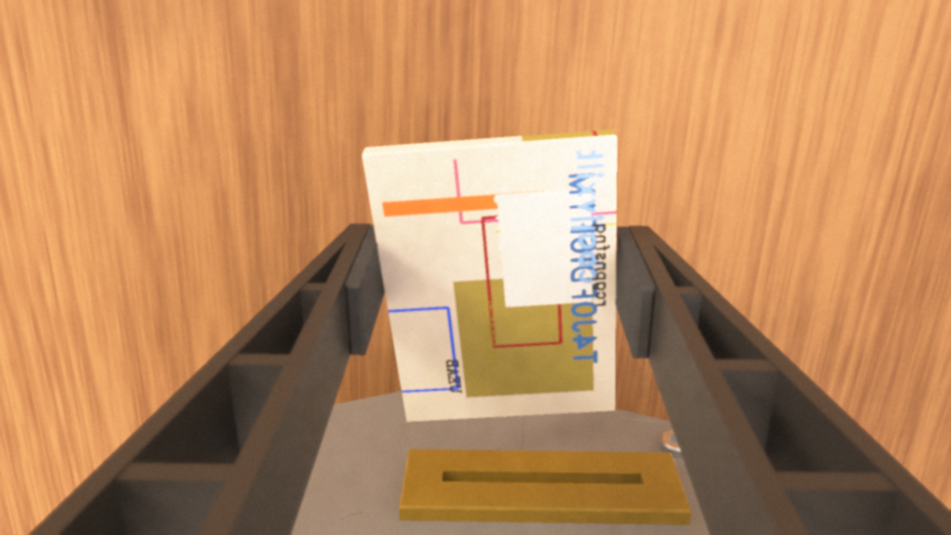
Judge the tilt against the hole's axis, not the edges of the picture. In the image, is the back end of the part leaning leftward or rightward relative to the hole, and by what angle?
Leftward, 4°
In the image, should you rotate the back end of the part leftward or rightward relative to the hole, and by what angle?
Rightward, 4°
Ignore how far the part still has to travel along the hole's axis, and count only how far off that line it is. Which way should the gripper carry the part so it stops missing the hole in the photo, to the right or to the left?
It should carry it to the right.
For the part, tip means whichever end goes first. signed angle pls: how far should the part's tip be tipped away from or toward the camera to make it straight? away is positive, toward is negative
-8°
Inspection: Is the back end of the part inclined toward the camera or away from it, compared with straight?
The back end is inclined 8° toward the camera.
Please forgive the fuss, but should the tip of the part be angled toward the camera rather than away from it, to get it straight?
Yes
